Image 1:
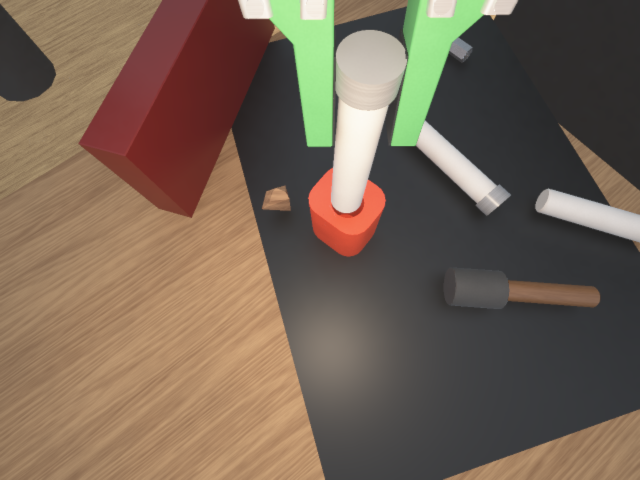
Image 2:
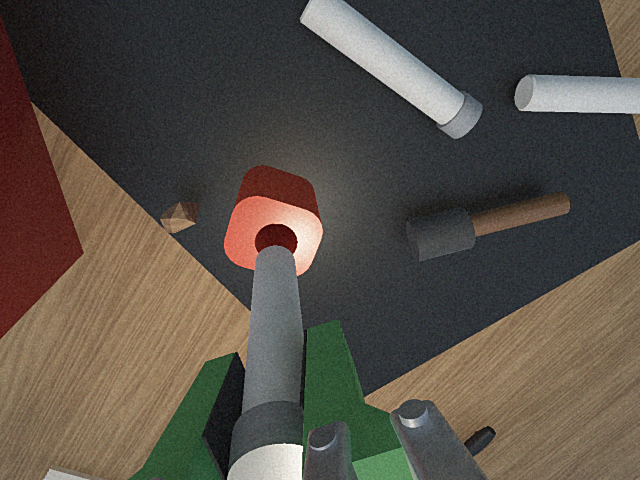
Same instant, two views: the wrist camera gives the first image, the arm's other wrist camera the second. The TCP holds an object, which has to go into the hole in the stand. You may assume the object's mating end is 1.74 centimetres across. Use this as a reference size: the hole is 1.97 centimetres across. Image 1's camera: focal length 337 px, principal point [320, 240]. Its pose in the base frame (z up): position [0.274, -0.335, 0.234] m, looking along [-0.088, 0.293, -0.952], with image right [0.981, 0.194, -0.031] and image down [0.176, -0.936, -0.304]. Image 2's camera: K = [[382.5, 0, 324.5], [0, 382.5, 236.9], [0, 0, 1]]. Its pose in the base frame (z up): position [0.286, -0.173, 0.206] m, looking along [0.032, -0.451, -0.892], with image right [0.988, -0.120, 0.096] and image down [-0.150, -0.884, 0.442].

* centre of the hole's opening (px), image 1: [347, 202]
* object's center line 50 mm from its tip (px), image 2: [276, 336]
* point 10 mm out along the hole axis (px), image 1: [348, 195]
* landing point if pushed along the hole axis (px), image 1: [345, 207]
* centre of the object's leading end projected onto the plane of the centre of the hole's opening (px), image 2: [275, 249]
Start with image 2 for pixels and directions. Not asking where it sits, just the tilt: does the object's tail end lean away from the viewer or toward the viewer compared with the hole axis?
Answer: toward
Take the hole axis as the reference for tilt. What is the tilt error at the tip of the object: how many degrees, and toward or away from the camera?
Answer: 2° away from the camera
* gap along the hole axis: 11.7 mm
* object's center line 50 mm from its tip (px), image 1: [355, 147]
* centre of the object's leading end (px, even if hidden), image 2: [275, 262]
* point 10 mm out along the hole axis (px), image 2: [275, 253]
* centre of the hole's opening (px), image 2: [276, 242]
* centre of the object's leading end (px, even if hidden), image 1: [346, 199]
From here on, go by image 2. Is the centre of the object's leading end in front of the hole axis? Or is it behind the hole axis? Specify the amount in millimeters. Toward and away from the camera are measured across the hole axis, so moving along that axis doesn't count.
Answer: behind, 3.7 mm
